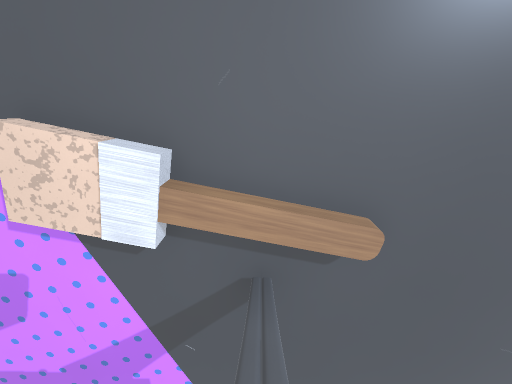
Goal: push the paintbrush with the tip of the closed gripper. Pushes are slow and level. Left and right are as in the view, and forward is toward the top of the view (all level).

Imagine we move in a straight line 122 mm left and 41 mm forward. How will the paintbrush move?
It slides along with almost no turn.
